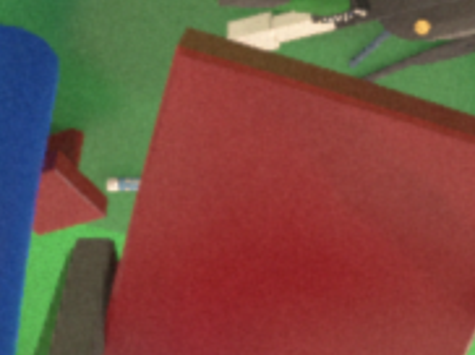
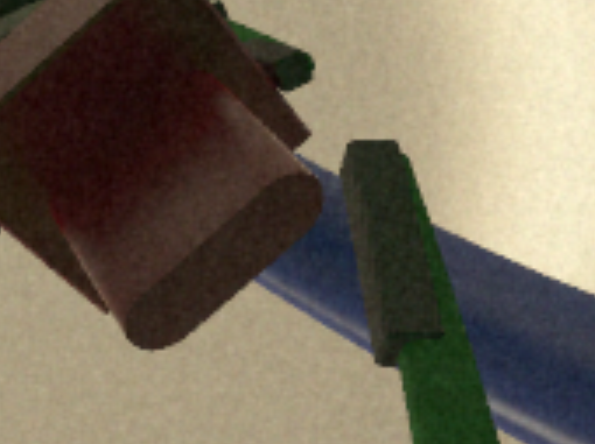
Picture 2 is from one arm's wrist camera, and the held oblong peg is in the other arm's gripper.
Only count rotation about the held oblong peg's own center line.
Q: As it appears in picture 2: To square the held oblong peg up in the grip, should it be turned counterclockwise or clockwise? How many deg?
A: Clockwise, 18°
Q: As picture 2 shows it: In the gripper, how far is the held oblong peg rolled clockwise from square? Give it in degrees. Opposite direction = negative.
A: -18
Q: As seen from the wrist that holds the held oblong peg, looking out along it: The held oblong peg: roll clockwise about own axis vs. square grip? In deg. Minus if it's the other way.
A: 18
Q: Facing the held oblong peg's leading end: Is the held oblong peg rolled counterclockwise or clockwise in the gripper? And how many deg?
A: Counterclockwise, 18°
